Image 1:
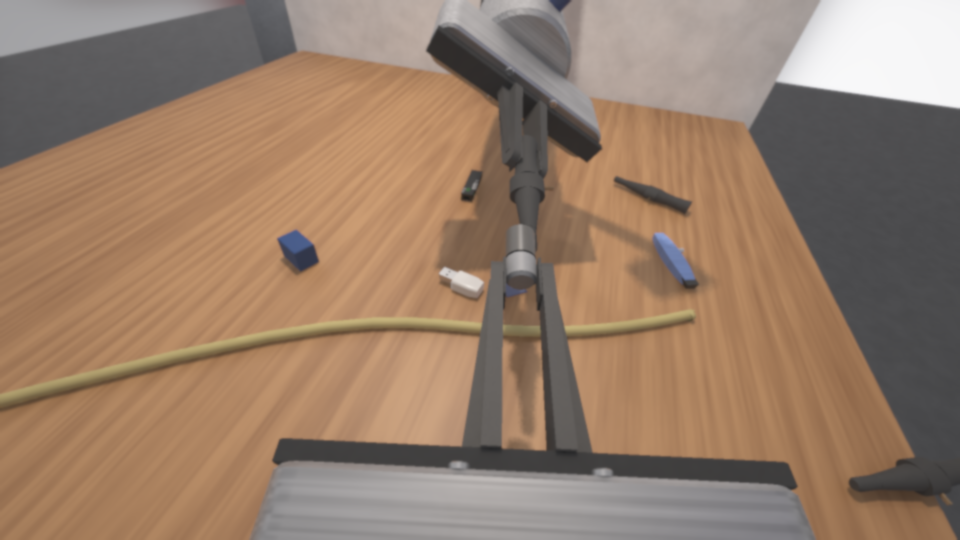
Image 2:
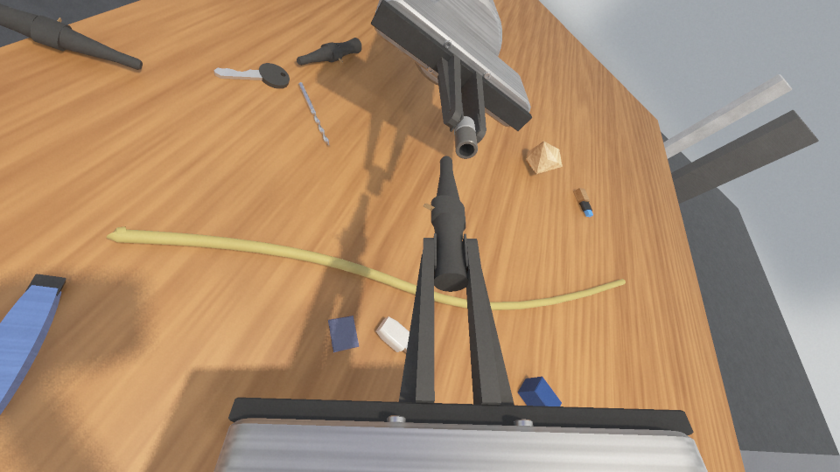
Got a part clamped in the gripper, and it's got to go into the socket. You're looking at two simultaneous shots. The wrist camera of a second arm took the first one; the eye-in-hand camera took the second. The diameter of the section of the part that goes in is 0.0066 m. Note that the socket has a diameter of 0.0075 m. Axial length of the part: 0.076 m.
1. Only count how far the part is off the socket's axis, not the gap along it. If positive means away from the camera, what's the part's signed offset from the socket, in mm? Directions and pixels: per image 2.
+4.4 mm
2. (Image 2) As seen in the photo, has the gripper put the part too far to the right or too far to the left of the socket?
It has put it too far to the left.
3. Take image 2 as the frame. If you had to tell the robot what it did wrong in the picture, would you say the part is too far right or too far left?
I'd say it's too far left.
